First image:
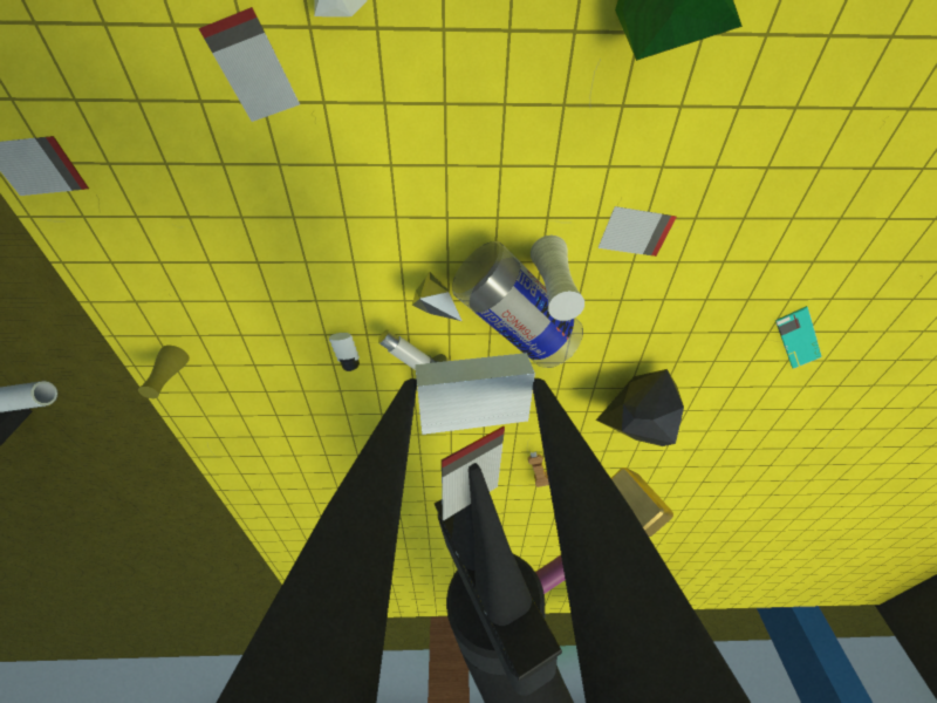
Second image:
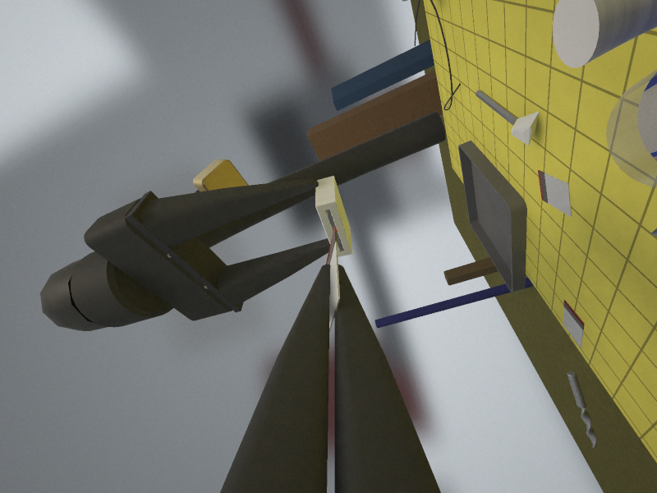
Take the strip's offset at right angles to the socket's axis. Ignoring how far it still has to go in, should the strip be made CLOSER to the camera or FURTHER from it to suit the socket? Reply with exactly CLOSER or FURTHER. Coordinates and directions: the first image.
FURTHER

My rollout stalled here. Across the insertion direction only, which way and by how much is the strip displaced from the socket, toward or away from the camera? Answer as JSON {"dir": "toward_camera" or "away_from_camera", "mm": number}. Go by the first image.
{"dir": "toward_camera", "mm": 3.0}
